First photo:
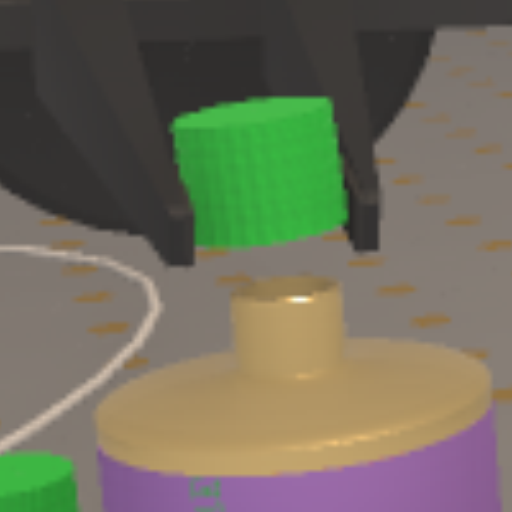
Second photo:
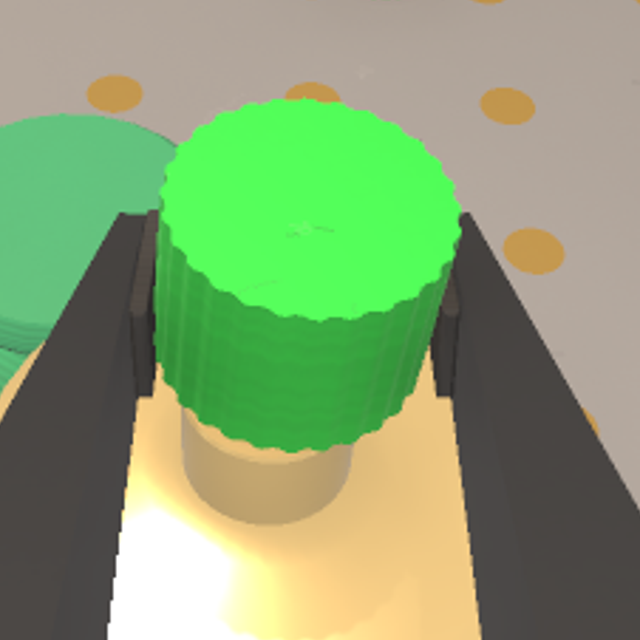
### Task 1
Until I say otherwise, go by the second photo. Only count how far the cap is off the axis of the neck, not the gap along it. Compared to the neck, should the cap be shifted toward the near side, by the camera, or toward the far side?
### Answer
Toward the far side, 1.1 mm.
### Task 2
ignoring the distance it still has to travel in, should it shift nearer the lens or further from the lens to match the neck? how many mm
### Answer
further from the lens, 1.1 mm
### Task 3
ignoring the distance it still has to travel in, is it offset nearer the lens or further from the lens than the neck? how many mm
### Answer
nearer the lens, 1.1 mm
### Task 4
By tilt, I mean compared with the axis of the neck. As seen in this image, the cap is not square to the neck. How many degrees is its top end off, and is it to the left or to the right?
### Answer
3 degrees, to the right
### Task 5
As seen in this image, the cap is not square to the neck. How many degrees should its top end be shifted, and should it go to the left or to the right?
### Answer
3 degrees, to the left
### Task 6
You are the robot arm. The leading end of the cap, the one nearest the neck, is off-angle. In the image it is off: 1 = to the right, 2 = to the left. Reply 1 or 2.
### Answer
2
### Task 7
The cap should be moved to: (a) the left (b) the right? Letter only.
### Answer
a
